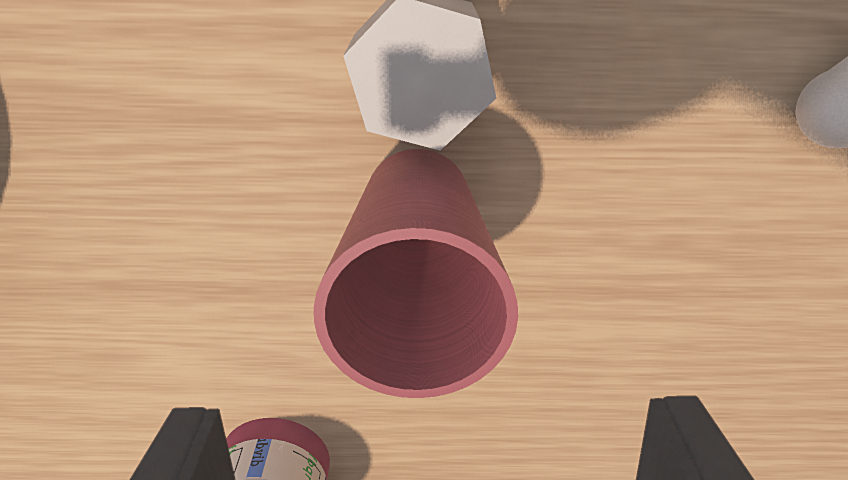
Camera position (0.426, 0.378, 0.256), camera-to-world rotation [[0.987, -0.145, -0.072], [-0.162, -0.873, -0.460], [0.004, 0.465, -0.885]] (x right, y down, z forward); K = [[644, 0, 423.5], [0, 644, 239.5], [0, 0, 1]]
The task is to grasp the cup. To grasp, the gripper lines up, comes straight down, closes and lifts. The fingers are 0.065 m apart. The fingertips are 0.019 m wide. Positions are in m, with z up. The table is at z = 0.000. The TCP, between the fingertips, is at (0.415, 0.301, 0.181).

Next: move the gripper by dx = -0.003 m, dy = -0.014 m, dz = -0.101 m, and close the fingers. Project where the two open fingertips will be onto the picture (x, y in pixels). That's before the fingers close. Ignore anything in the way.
(321, 240) and (532, 234)

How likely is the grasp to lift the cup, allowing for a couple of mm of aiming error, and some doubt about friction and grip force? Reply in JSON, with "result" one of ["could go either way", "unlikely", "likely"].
{"result": "could go either way"}

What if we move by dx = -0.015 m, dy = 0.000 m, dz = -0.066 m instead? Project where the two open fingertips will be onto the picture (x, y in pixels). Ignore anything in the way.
(242, 260) and (501, 253)

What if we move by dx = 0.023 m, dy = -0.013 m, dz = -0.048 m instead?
(398, 327) and (680, 320)

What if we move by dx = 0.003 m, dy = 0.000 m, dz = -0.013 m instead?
(268, 395) and (638, 386)

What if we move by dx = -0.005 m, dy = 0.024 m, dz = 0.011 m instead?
(112, 391) and (624, 379)
